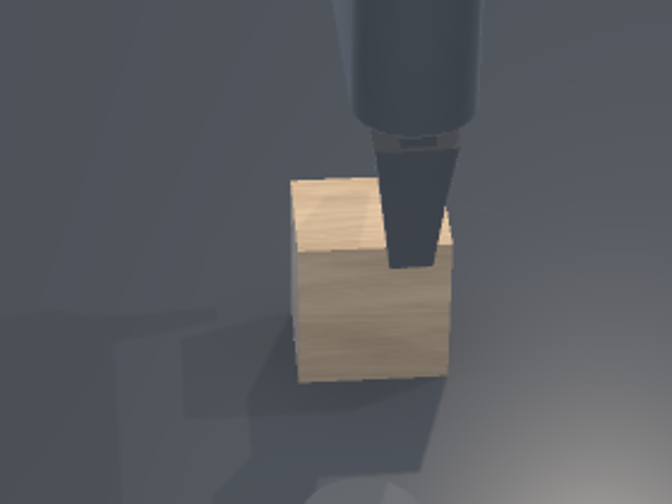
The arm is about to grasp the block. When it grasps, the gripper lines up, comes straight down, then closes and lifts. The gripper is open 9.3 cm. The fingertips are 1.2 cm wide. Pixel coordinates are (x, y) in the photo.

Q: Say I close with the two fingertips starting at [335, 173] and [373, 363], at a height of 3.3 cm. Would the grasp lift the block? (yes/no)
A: yes
